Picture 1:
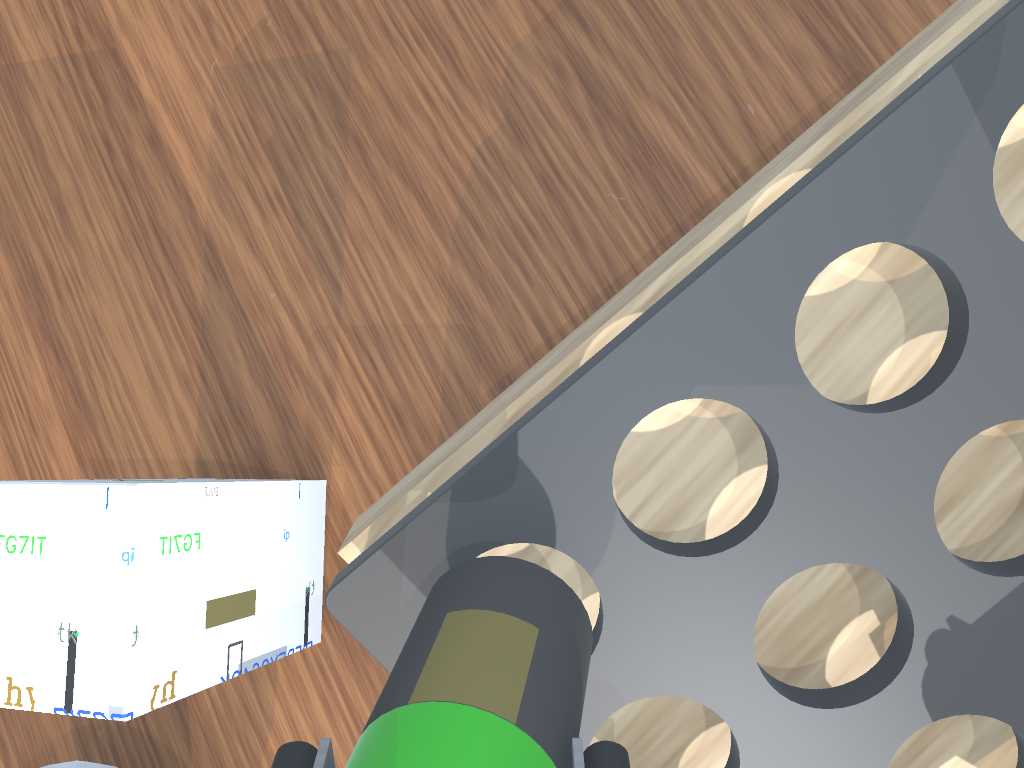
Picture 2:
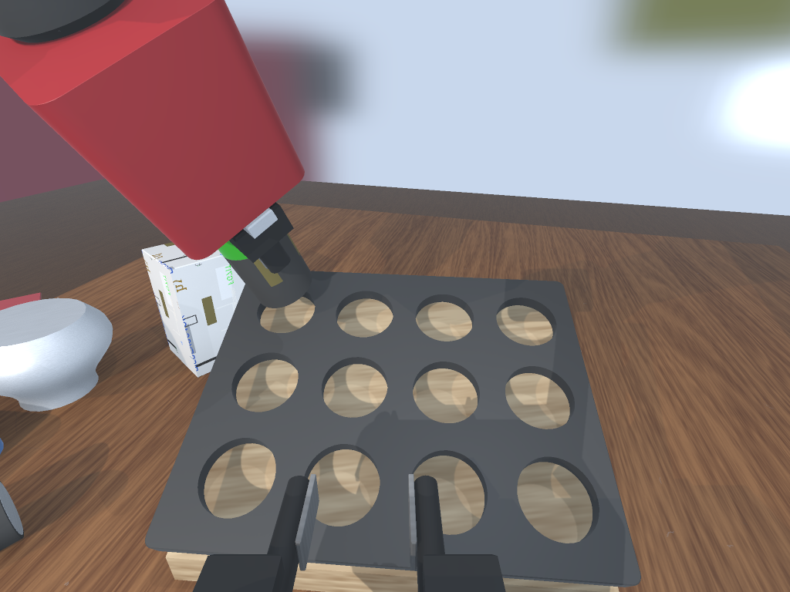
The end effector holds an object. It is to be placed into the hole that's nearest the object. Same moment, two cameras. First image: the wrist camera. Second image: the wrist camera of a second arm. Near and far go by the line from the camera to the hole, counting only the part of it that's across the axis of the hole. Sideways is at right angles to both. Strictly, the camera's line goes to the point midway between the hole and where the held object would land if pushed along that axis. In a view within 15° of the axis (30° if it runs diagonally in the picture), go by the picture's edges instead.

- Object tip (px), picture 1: [507, 629]
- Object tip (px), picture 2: [285, 285]
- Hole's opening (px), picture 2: [286, 309]
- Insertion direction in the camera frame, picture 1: [0.01, -0.20, 0.98]
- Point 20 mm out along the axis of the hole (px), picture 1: [523, 670]
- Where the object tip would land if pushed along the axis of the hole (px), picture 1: [508, 594]
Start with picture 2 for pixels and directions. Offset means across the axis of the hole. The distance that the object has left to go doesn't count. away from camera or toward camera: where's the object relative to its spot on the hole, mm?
away from camera, 4.9 mm
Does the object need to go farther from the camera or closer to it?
Closer to the camera, by 4.9 mm.
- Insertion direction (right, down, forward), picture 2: [0.01, 0.63, 0.77]
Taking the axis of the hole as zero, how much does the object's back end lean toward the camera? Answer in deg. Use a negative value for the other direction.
-6.5
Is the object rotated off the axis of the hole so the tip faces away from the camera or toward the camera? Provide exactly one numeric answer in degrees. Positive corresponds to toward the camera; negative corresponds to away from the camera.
6.5
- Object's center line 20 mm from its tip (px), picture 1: [484, 703]
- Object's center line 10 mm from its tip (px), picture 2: [277, 273]
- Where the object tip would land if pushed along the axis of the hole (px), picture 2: [290, 301]
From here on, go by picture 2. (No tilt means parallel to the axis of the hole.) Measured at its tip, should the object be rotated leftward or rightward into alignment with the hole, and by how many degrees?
Leftward, 12.2°
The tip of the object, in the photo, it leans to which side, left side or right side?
right
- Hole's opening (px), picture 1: [523, 618]
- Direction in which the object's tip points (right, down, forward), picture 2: [0.25, 0.63, 0.74]
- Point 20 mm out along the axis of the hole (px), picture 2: [278, 287]
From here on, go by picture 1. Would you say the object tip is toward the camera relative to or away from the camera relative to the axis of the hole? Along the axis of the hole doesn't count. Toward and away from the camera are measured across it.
Toward
